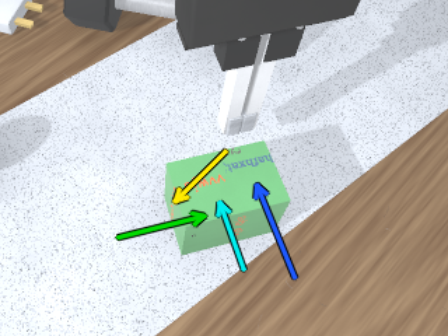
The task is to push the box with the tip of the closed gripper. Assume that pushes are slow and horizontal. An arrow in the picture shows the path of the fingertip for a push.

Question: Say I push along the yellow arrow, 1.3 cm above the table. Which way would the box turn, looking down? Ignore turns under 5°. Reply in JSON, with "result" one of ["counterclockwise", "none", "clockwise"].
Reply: {"result": "counterclockwise"}
